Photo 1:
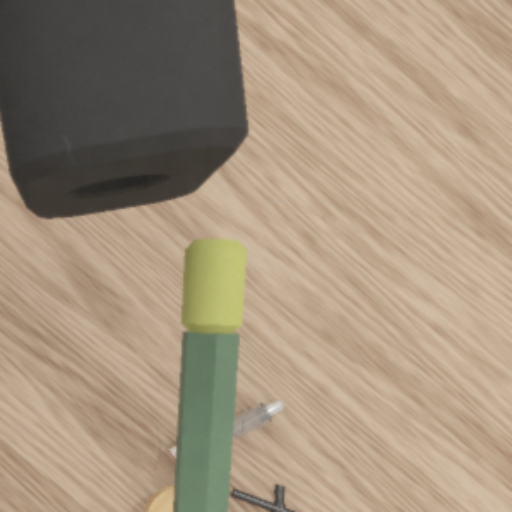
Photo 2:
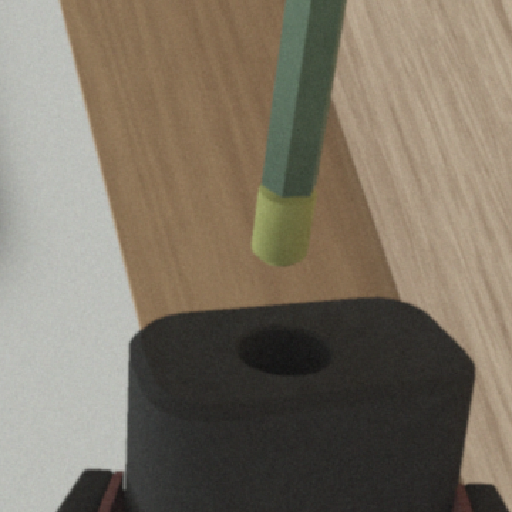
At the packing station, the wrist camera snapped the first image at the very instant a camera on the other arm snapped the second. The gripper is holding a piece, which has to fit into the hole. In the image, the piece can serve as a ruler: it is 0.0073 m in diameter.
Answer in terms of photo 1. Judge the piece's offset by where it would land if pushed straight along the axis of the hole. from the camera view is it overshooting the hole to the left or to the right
to the right

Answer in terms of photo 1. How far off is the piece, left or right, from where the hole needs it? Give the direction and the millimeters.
11 mm right

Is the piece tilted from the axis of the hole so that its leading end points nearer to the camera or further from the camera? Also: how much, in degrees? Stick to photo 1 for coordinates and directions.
further, 2°

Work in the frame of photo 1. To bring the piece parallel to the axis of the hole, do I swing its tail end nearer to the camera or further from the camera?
further

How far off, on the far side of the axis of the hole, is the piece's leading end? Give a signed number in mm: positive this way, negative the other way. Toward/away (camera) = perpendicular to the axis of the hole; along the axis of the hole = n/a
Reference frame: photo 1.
+4

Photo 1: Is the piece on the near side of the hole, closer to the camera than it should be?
No

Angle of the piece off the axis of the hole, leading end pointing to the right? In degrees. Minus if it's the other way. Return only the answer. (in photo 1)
+11

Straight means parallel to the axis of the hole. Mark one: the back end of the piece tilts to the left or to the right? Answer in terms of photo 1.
left

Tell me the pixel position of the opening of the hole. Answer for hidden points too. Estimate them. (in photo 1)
x=116, y=187

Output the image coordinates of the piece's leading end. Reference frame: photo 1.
x=216, y=241

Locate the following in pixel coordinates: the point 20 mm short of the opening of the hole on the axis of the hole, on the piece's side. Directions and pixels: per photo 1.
x=142, y=361

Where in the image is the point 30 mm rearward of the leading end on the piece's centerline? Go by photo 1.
x=201, y=487

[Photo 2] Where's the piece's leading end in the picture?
x=278, y=254

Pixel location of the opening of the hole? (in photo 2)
x=284, y=349

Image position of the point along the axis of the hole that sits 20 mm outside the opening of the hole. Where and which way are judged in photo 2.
x=298, y=194

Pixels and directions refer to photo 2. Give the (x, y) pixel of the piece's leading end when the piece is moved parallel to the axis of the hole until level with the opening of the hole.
x=274, y=307

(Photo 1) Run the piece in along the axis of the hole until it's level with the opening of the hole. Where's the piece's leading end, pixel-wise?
x=208, y=174
